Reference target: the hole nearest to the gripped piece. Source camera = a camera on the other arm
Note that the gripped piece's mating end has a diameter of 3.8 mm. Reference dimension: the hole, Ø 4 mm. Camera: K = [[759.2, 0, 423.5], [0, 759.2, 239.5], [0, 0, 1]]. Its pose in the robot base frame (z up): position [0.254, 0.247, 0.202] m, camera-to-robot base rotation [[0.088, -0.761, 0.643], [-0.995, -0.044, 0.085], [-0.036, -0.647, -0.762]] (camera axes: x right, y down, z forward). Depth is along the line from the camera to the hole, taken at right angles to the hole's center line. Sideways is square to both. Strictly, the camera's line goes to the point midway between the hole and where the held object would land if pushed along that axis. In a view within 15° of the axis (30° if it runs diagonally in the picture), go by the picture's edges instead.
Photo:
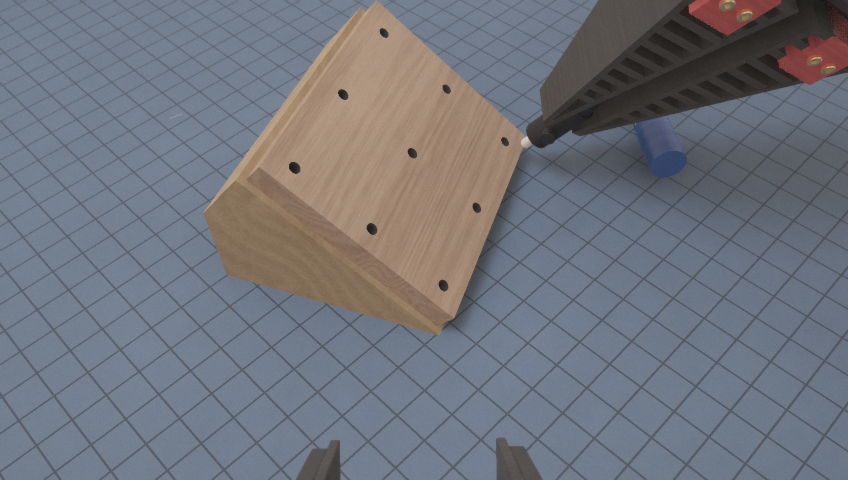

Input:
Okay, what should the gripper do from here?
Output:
Move the gripped piece 4.9 mm up in the image and 8.4 mm toward the camera. Then guide it straight in.
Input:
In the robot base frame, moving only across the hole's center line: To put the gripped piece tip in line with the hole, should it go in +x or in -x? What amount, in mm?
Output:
-x, 4.1 mm
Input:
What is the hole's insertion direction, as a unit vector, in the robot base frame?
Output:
[0.17, 0.62, -0.76]
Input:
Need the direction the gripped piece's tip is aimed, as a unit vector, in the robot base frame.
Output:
[0.18, 0.60, -0.78]
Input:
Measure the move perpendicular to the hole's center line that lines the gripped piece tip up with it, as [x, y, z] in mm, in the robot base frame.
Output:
[-4.1, 7.2, 5.0]
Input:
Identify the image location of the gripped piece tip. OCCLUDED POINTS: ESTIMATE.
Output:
x=524, y=144
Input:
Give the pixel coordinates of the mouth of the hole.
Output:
x=505, y=141
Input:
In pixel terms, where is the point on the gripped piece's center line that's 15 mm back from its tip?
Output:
x=550, y=126
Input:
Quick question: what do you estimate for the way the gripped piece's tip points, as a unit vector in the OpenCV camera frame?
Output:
[-0.55, 0.34, 0.76]
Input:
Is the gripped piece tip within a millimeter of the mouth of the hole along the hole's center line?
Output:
Yes
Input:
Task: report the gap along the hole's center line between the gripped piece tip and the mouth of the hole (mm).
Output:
0.7 mm
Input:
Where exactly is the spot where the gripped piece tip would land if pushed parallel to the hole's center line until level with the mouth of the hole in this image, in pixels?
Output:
x=523, y=144
